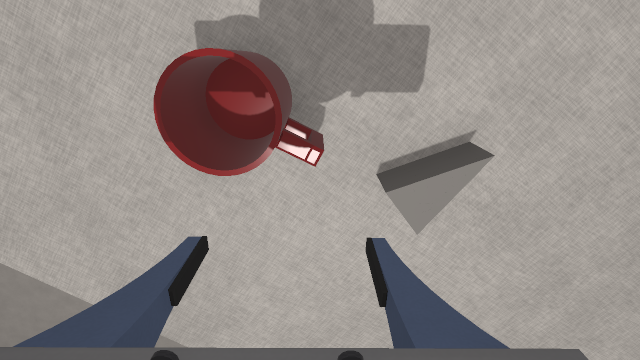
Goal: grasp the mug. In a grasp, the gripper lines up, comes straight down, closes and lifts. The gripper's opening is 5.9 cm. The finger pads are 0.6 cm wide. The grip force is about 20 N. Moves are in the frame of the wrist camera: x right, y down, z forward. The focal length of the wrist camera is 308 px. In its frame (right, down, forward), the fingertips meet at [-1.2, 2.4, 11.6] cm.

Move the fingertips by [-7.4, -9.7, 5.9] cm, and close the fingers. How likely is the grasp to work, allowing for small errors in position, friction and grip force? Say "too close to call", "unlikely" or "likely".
unlikely

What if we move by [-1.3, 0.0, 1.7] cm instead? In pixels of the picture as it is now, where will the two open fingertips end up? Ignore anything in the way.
[193, 234] and [330, 235]

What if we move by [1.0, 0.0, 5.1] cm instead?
[261, 223] and [370, 224]
